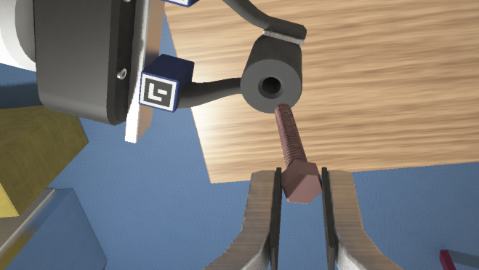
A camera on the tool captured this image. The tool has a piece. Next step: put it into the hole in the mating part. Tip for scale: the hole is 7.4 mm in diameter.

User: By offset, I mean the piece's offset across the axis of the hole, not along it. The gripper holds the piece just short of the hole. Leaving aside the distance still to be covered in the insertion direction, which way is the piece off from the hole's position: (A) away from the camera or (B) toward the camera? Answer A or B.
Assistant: A
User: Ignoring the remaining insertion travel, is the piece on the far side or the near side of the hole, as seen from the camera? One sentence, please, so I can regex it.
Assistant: It is on the far side.
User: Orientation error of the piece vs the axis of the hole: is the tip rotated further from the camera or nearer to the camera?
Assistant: Further
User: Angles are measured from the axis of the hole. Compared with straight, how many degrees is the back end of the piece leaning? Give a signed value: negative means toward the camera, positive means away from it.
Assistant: -4°
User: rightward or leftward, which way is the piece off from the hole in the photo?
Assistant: rightward
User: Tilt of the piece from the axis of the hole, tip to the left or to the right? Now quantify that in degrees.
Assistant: 9° left
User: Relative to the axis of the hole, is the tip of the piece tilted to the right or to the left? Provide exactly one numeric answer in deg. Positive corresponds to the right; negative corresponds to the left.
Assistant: -9
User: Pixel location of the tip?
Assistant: [282, 110]
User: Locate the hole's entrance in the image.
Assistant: [271, 87]
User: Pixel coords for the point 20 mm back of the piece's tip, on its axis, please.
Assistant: [291, 142]
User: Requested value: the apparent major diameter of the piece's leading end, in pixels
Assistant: 17
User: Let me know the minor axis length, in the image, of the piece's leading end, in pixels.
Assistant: 15
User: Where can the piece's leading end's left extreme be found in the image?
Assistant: [274, 110]
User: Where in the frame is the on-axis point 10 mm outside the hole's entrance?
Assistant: [268, 100]
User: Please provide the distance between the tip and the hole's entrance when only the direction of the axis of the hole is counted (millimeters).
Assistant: 12.8
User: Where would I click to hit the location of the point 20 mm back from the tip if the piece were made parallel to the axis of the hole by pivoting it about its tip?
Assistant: [279, 146]
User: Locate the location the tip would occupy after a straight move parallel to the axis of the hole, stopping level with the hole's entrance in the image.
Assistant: [284, 92]
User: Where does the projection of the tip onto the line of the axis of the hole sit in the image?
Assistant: [268, 104]
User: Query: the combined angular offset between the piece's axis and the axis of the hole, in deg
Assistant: 10
